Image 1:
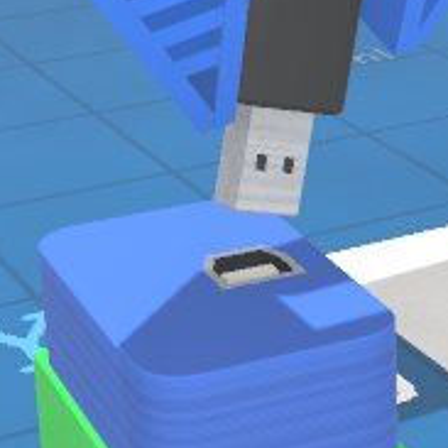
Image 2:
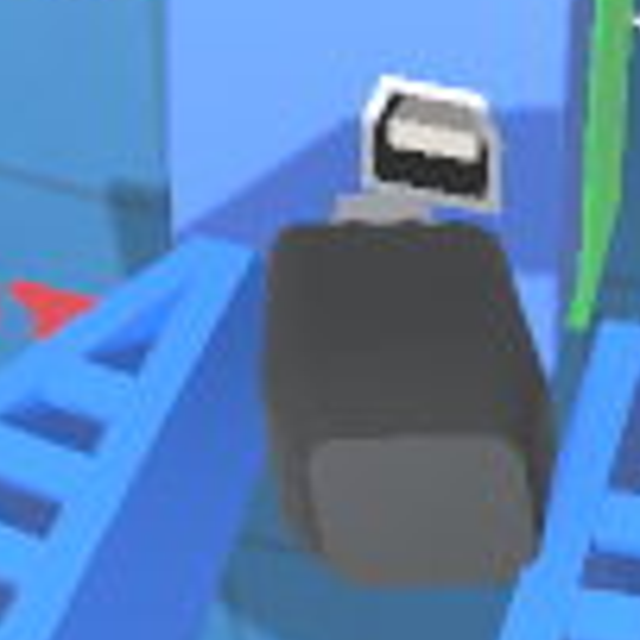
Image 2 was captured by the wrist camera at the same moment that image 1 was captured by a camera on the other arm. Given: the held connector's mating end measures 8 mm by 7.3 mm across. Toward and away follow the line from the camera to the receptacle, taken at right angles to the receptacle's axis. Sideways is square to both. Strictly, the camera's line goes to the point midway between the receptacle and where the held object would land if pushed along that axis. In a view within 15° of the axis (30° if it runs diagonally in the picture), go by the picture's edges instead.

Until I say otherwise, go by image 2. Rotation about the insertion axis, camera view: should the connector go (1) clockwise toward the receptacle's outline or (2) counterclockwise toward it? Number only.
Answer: 1
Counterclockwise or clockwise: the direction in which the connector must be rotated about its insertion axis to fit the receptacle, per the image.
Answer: clockwise
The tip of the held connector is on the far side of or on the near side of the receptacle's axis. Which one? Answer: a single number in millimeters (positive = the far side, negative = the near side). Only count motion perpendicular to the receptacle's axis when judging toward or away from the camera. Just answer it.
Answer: 4
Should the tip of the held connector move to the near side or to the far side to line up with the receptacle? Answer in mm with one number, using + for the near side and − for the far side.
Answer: 4
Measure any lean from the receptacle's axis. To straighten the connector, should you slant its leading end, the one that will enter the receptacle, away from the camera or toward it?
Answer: toward
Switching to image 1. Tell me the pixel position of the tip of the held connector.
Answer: (250,207)
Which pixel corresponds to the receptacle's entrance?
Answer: (249,265)
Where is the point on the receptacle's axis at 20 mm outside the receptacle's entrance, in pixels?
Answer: (241,102)
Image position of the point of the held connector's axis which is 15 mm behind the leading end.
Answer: (272,76)
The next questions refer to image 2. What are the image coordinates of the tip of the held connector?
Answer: (385,243)
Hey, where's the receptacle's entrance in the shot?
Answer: (430,144)
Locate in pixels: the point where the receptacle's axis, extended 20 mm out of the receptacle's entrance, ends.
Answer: (359,269)
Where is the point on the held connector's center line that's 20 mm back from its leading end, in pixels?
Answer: (400,365)
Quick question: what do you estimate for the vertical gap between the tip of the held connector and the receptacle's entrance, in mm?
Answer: 9
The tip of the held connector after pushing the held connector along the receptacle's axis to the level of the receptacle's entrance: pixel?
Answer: (414,190)
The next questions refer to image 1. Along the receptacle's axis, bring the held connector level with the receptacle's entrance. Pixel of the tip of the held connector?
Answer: (253,280)
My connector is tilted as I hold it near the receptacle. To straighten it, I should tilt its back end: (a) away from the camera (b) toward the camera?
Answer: b
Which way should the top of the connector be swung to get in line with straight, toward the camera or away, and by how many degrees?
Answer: Toward the camera, 13°
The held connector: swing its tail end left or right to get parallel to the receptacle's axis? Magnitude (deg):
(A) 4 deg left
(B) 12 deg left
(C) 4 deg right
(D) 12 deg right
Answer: B
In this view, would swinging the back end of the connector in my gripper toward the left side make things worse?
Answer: No
